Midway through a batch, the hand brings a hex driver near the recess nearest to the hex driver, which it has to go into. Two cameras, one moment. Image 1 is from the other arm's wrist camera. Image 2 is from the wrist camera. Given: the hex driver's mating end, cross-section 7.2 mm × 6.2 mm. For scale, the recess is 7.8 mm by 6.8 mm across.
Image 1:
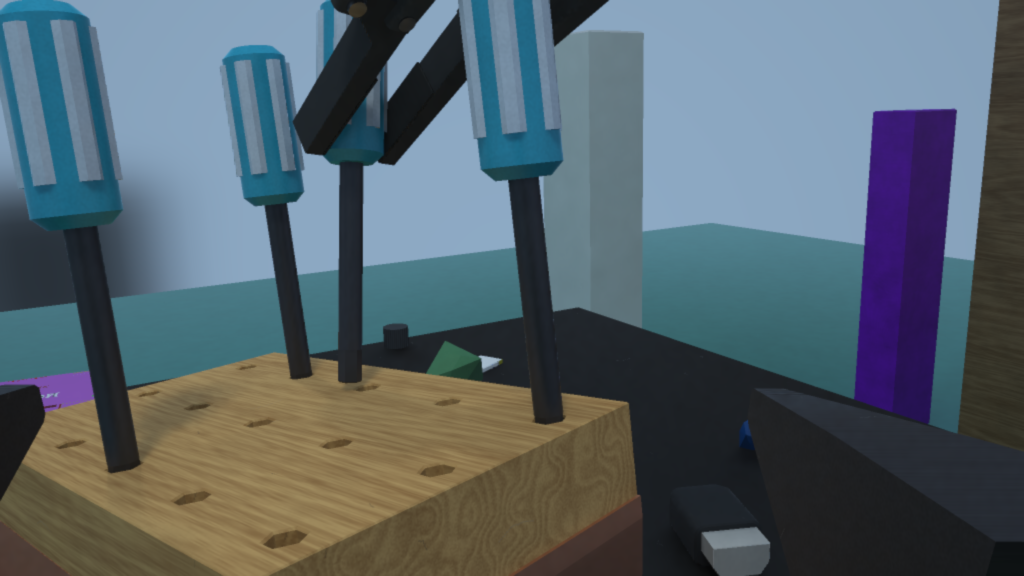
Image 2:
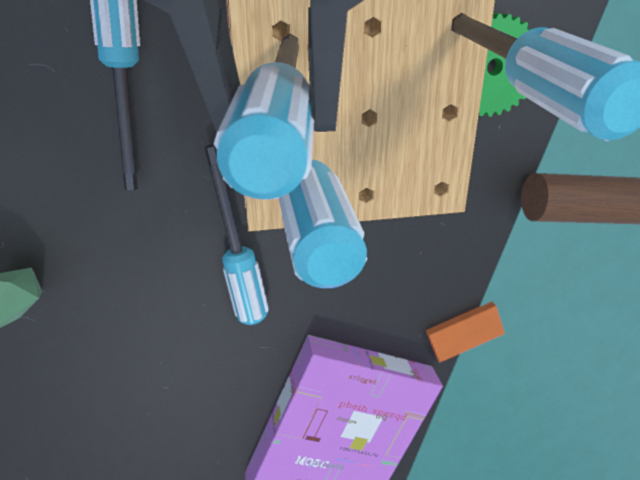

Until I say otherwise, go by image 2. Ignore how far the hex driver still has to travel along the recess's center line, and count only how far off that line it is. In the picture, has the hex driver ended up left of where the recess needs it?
No

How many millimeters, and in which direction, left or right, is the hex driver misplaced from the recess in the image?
3 mm, right

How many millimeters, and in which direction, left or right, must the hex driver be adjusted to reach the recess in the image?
3 mm, left

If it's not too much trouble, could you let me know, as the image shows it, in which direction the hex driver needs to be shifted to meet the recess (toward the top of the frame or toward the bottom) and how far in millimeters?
Toward the top of the frame, 4 mm

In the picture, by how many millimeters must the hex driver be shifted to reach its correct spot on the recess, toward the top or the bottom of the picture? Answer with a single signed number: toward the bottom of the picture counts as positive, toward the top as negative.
-4 mm

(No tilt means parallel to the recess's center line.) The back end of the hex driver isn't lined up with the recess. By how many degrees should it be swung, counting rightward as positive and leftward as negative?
+10°
